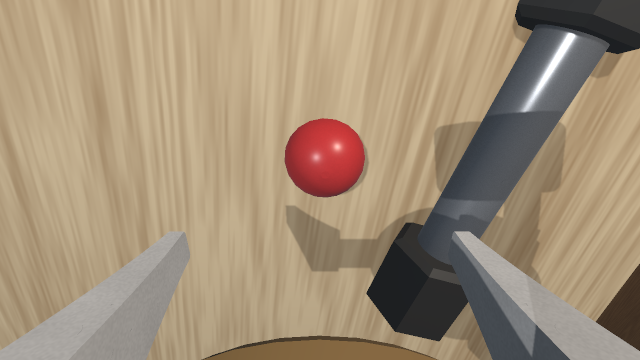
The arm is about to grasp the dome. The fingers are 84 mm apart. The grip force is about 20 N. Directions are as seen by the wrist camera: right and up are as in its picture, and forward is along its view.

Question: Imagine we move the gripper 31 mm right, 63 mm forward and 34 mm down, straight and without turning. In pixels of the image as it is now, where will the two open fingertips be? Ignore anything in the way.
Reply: (297, 283) and (459, 283)

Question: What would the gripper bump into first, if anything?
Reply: The dumbbell

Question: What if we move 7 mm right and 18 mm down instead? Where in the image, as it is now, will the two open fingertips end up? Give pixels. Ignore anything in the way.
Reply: (210, 300) and (472, 300)

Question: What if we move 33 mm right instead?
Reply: (291, 243) and (553, 243)
